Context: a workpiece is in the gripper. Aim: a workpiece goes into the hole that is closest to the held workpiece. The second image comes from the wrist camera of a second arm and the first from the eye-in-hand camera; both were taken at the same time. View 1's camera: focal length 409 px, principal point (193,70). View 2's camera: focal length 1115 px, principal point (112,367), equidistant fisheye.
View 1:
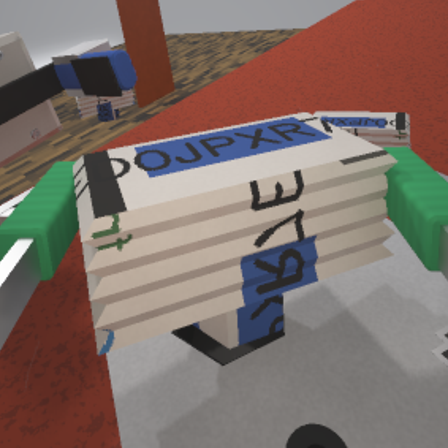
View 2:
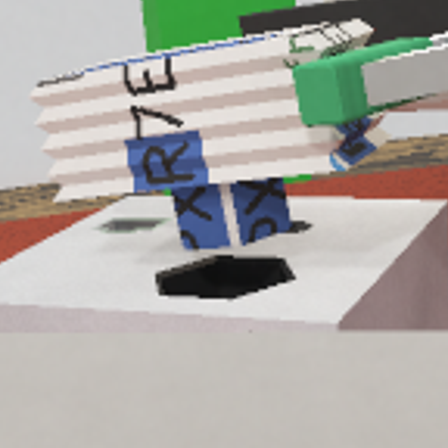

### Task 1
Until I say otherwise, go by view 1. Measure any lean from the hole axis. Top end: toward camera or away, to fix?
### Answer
toward
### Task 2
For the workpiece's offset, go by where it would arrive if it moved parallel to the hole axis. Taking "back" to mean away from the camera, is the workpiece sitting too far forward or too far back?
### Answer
too far forward
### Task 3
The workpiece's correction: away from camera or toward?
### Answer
Away from the camera.
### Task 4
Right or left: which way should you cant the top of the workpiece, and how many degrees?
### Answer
Left, 6 degrees
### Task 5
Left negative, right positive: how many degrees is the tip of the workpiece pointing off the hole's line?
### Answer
-6°
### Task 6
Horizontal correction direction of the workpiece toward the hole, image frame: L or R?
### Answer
L
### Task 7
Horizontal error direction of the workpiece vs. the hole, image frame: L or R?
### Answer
R
